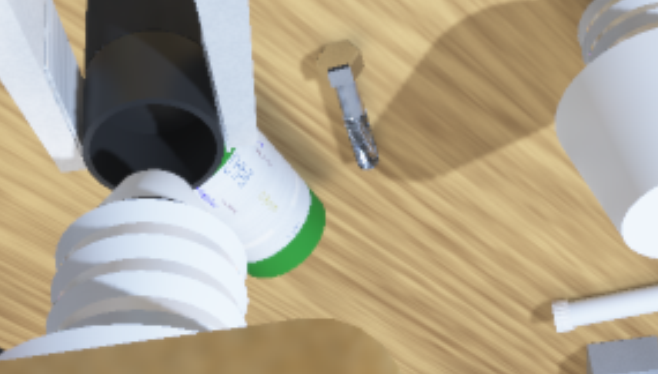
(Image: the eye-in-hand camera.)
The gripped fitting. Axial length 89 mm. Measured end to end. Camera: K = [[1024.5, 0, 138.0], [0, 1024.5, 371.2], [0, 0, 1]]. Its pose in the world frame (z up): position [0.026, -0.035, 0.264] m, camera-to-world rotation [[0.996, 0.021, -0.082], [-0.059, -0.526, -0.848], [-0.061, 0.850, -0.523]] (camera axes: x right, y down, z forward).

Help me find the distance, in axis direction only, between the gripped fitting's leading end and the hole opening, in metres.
0.0094 m
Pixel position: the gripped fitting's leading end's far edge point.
[155, 225]
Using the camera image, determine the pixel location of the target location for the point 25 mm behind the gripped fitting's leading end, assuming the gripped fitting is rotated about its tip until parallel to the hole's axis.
[157, 311]
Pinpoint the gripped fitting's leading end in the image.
[154, 198]
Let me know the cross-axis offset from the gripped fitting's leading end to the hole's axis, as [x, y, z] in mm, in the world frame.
[-0.1, 2.2, 0.0]
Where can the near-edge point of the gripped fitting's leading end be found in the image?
[154, 169]
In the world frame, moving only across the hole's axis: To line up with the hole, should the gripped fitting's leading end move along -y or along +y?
+y
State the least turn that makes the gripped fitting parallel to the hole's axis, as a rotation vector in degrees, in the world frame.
[3, 3, 0]
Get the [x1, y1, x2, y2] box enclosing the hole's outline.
[89, 104, 216, 194]
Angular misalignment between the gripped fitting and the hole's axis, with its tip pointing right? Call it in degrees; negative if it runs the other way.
3
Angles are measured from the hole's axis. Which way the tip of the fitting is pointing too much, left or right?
It points too much to the right.
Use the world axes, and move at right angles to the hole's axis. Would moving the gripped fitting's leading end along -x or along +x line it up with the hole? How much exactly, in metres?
-x, 0.0001 m
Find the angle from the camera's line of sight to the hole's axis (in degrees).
46 degrees
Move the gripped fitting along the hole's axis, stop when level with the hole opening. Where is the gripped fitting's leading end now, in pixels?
[154, 160]
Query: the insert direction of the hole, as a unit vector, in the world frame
[-0.07, 0.00, -1.00]
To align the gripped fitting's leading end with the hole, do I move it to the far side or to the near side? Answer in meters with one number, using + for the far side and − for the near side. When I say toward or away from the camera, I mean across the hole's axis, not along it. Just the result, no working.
-0.0022
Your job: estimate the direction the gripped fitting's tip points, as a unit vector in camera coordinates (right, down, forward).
[0.05, -0.82, 0.57]
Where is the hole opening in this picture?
[153, 151]
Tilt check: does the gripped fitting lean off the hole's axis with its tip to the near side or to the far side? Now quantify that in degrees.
Far side, 3 degrees
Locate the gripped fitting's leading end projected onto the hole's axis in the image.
[153, 190]
